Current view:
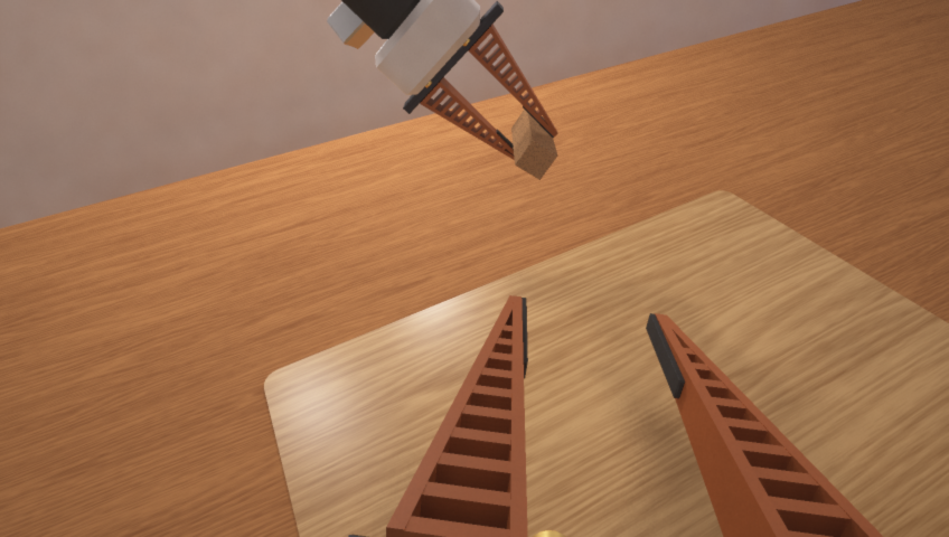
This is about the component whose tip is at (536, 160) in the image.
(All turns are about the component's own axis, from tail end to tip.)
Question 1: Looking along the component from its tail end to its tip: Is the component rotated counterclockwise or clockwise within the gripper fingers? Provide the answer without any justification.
clockwise
